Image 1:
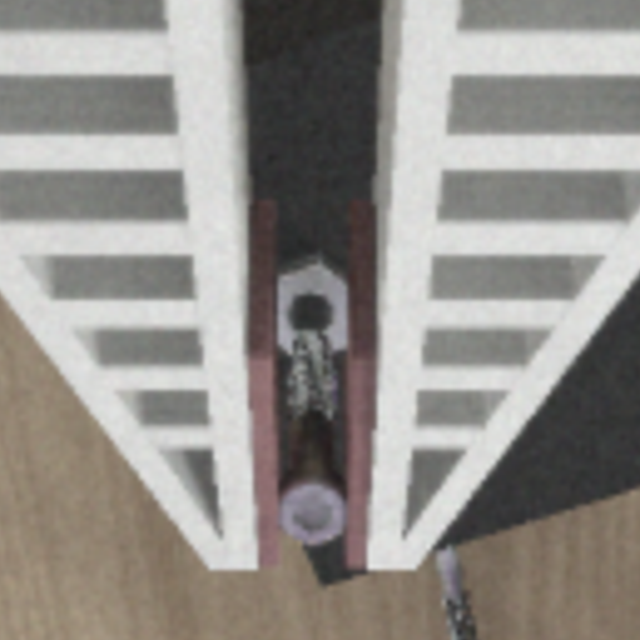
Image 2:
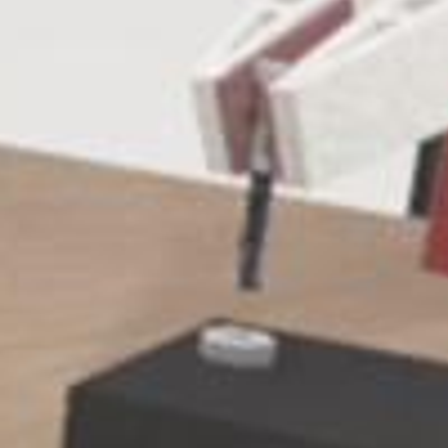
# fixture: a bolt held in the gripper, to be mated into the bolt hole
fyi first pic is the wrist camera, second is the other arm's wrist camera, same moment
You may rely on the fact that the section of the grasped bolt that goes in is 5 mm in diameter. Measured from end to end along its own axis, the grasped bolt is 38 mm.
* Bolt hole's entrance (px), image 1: (310, 315)
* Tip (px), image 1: (312, 347)
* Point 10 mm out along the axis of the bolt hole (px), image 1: (310, 352)
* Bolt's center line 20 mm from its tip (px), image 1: (312, 428)
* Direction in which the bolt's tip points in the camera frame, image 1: [0.00, -0.60, 0.80]
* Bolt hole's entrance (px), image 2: (238, 335)
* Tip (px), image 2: (245, 289)
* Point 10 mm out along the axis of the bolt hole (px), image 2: (246, 279)
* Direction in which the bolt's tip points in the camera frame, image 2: [-0.11, 0.96, 0.27]
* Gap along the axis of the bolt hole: 8 mm
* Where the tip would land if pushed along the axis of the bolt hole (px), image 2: (239, 336)
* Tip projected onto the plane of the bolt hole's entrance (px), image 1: (312, 317)
